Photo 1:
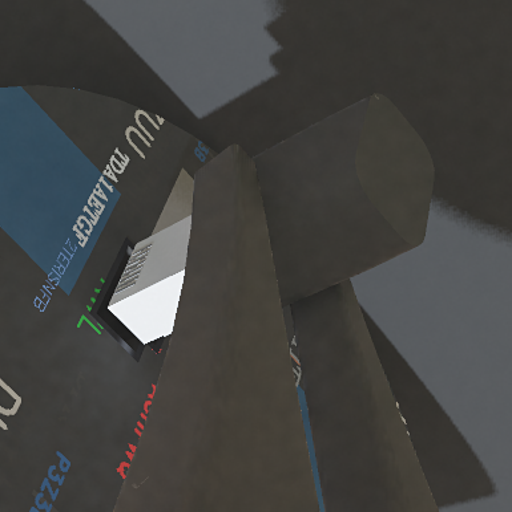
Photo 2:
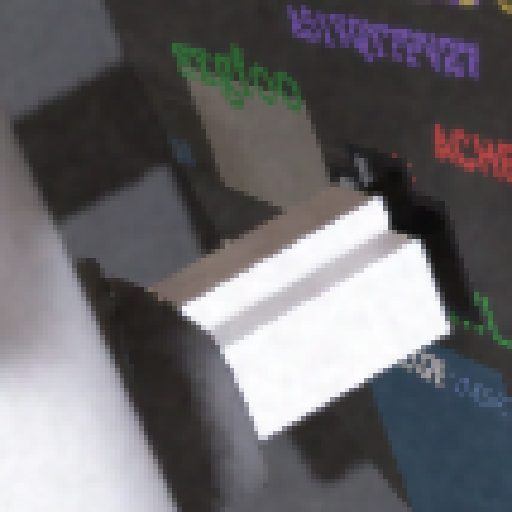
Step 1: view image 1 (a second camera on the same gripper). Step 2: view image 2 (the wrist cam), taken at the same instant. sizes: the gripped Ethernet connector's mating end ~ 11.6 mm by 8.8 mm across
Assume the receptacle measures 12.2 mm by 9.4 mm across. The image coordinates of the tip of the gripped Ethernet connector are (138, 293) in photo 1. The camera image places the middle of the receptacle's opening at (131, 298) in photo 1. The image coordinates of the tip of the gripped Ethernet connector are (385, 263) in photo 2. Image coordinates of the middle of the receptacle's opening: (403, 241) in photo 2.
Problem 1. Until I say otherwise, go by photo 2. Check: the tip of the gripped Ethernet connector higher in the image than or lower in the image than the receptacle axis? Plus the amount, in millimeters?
0.7 mm lower
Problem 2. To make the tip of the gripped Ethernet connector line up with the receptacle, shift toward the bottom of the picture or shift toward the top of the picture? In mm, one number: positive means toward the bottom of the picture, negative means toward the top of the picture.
-0.7
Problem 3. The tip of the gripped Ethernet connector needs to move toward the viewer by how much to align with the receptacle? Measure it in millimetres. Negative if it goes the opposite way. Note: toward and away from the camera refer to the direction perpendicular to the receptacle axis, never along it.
-0.2
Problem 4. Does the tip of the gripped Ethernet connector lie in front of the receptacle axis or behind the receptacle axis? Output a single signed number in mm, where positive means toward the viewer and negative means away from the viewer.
0.2
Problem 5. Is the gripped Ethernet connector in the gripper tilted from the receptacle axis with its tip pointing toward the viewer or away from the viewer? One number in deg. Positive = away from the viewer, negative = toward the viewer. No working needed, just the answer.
-2
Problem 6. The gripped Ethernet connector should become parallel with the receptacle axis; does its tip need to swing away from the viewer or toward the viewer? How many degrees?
2° away
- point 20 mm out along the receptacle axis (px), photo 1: (256, 242)
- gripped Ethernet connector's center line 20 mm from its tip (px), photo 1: (264, 231)
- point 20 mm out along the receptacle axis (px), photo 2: (143, 385)
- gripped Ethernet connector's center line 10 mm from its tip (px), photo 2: (256, 336)
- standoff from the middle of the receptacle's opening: 1.9 mm
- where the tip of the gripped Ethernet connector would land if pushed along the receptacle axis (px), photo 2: (409, 249)
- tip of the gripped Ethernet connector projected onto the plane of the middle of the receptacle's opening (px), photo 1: (128, 298)
